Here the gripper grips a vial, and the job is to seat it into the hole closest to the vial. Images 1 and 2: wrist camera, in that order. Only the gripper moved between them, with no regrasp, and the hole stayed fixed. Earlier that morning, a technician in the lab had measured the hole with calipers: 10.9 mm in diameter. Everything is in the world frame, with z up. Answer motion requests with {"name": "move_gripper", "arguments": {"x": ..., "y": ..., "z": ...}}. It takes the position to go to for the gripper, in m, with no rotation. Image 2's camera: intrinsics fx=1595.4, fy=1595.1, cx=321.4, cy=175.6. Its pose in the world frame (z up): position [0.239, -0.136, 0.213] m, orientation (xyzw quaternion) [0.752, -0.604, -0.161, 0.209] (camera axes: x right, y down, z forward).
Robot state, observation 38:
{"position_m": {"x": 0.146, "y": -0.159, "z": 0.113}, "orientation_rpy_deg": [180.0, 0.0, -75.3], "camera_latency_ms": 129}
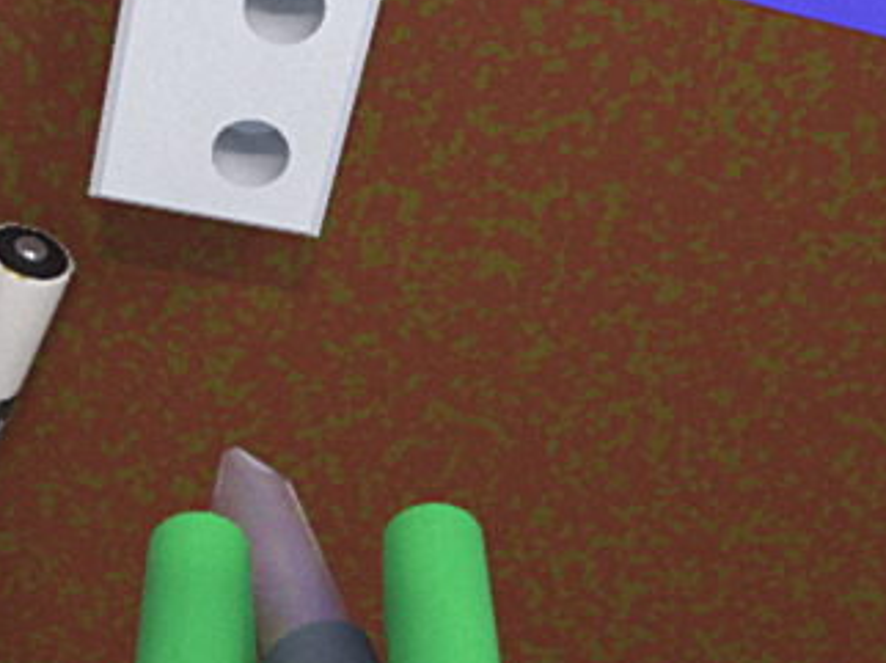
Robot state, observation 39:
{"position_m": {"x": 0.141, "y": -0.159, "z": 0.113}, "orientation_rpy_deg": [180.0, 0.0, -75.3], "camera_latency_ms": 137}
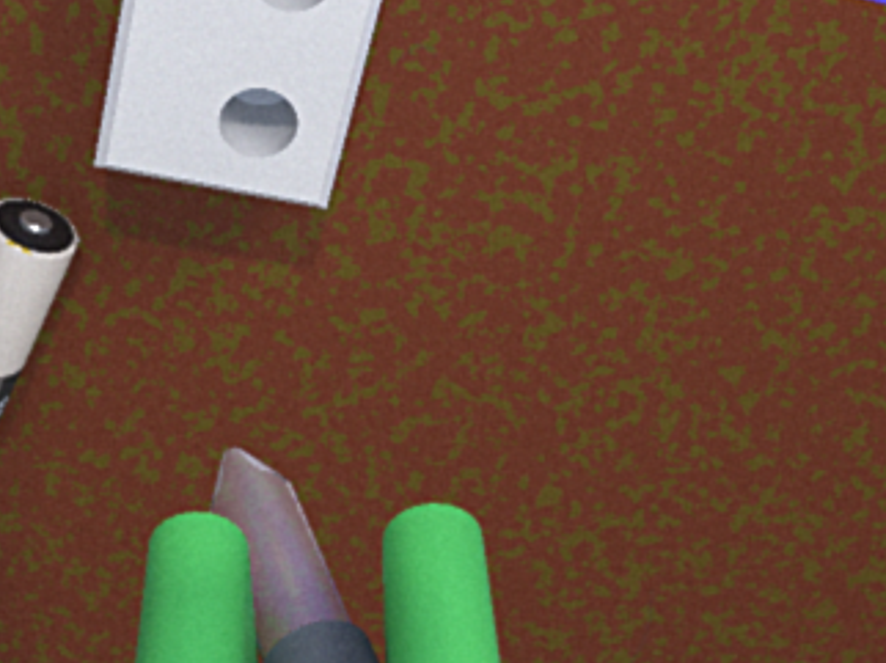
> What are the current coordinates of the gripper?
{"x": 0.141, "y": -0.159, "z": 0.113}
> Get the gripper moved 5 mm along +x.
{"name": "move_gripper", "arguments": {"x": 0.146, "y": -0.159, "z": 0.113}}
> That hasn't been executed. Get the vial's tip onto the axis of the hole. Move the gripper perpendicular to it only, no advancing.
{"name": "move_gripper", "arguments": {"x": 0.140, "y": -0.160, "z": 0.113}}
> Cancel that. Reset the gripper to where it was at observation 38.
{"name": "move_gripper", "arguments": {"x": 0.146, "y": -0.159, "z": 0.113}}
